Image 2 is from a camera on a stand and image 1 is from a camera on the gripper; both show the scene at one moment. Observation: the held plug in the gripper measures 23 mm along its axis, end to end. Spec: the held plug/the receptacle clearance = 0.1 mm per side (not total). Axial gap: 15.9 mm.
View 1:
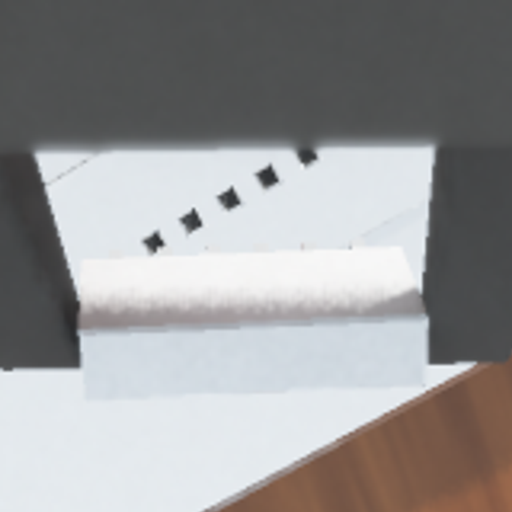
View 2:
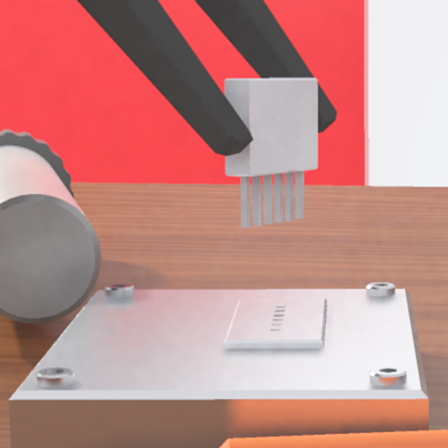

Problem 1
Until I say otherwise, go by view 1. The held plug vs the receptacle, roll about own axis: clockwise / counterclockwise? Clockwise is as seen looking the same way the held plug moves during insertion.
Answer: clockwise
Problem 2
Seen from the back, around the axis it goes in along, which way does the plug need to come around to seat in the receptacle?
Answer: Counterclockwise
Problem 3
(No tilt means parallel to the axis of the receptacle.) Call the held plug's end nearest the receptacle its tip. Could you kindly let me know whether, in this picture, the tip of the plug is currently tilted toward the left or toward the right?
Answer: The tip is tilted toward the left.
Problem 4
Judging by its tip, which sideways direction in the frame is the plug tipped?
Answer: Left
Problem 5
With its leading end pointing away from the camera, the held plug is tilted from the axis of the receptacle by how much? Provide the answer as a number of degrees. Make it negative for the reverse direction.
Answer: 1.7
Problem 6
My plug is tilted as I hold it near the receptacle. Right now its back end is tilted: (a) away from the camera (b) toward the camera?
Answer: b
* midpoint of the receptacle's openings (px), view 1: x=248, y=189
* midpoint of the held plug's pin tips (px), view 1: x=236, y=251
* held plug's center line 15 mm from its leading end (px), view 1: x=248, y=317
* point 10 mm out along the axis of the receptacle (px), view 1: x=249, y=228
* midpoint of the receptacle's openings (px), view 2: x=278, y=317
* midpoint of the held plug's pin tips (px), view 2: x=273, y=223
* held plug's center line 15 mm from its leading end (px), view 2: x=272, y=130
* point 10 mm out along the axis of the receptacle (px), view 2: x=277, y=257
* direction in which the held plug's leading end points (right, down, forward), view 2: [0.00, 0.99, 0.12]
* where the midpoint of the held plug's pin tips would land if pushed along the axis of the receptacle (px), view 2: x=274, y=318
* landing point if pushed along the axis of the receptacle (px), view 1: x=237, y=186
